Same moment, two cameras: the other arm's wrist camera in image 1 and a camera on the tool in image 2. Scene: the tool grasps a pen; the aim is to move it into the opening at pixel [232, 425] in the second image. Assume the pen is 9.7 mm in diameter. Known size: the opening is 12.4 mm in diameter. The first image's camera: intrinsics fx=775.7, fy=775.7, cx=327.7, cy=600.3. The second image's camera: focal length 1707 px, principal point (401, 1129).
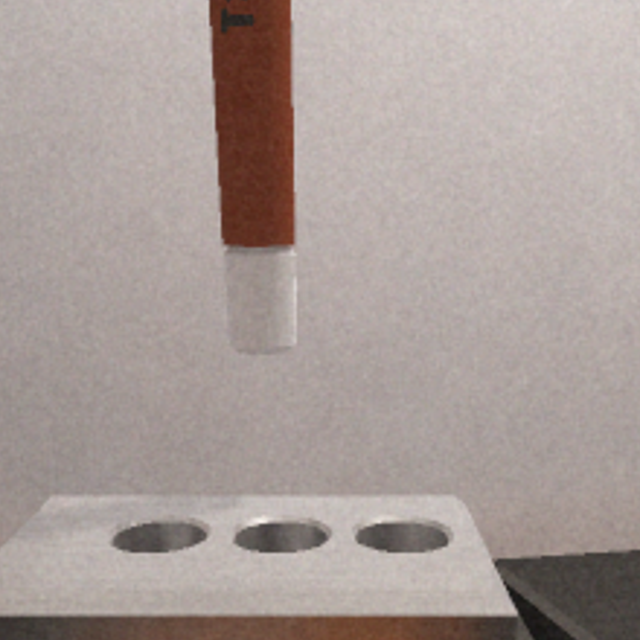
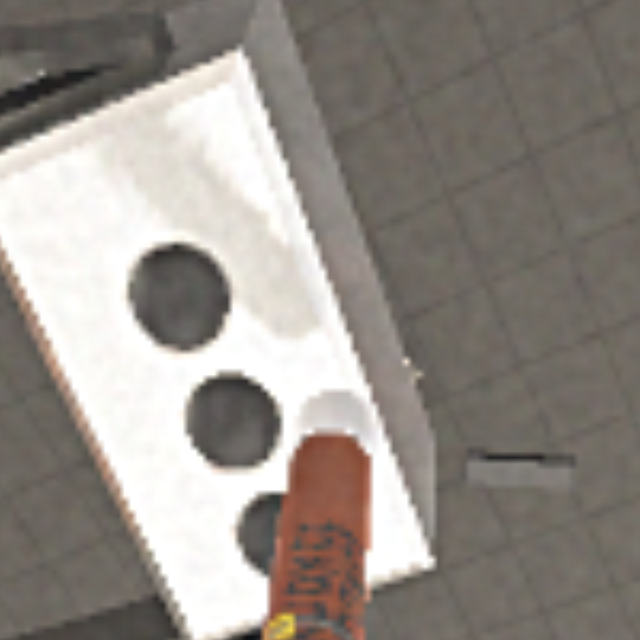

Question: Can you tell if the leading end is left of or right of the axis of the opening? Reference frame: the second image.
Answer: Right
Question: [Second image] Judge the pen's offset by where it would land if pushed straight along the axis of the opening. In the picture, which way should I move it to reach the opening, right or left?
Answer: left
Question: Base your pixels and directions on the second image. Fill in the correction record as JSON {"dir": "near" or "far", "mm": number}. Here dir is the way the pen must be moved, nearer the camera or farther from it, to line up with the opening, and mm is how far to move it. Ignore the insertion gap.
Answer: {"dir": "far", "mm": 11.2}
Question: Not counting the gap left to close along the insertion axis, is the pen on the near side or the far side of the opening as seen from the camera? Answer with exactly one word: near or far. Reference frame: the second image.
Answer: near
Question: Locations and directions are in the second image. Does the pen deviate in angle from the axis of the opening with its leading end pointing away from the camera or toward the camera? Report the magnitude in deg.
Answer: 0°
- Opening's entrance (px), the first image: (280, 533)
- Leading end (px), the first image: (262, 350)
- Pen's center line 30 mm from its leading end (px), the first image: (253, 96)
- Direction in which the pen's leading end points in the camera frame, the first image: [0.00, 0.90, 0.44]
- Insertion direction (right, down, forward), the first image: [0.00, 0.90, 0.44]
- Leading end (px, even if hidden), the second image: (336, 426)
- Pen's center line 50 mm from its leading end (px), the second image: (313, 635)
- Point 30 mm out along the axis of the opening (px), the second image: (210, 528)
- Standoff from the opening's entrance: 21.0 mm
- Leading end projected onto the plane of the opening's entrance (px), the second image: (343, 359)
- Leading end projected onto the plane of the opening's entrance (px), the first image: (267, 493)
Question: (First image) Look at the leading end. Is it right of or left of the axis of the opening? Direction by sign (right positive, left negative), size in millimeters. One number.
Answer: -1.6
